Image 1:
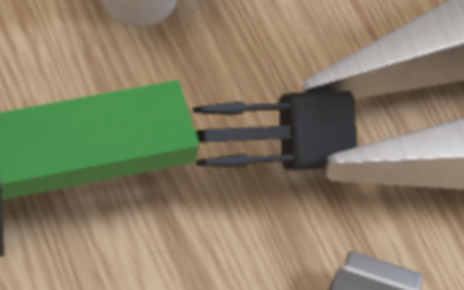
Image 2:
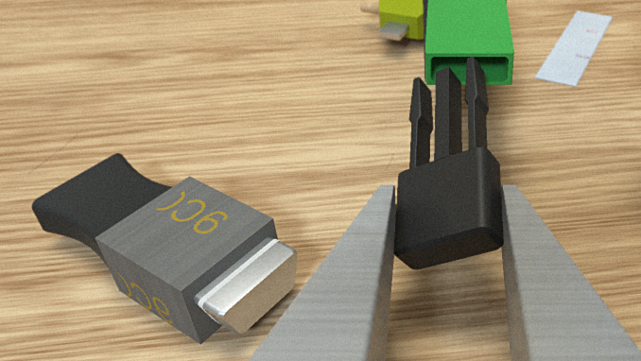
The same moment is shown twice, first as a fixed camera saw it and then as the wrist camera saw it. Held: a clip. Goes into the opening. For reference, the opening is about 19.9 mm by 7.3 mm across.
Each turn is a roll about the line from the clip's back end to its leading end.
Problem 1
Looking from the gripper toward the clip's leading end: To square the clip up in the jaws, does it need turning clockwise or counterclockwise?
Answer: clockwise
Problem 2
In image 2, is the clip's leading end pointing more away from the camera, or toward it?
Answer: away
